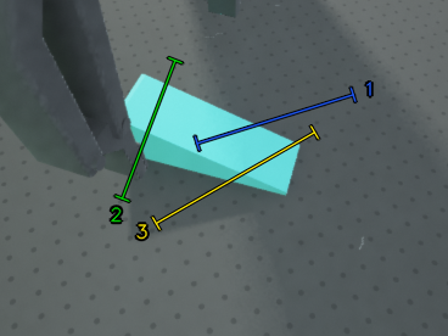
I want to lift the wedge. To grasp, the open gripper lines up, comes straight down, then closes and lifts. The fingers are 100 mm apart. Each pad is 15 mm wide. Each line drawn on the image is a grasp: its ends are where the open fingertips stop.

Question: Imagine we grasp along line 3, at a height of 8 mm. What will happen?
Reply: It slips out of the fingers as they lift.
